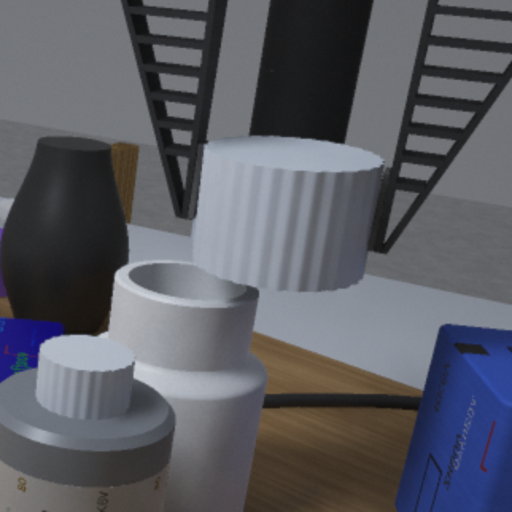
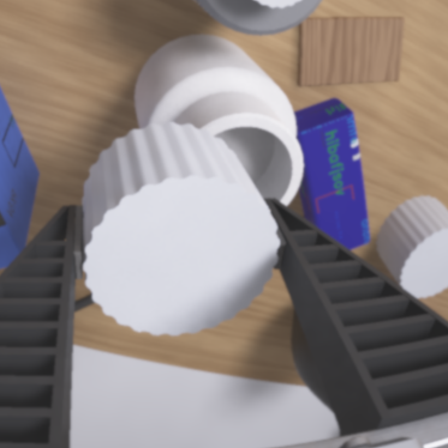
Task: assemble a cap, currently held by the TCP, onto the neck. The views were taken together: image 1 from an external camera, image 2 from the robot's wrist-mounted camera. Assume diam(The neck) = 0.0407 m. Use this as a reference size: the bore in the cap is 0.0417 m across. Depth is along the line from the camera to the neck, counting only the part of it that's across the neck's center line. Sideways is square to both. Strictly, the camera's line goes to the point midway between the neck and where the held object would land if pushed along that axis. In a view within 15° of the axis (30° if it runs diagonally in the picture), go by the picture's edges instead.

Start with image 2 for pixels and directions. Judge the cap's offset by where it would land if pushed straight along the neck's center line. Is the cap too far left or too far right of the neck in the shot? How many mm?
Left, 22.3 mm
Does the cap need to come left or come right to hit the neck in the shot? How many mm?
Right, 22.3 mm
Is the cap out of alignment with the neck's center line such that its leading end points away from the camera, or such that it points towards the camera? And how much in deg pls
away, 1°
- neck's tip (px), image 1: [187, 280]
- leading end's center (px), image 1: [276, 264]
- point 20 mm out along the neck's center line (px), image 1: [197, 210]
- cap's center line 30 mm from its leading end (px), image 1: [293, 153]
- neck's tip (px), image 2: [240, 177]
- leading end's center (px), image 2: [165, 199]
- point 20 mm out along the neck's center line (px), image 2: [258, 214]
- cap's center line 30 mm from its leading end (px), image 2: [184, 264]
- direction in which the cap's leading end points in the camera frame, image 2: [-0.04, -0.44, 0.89]
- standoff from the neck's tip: 9.1 mm
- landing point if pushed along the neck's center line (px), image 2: [161, 182]
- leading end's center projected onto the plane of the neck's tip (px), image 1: [270, 296]
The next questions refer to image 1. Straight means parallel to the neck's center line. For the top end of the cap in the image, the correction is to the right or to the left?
right
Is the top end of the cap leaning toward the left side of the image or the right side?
Left side
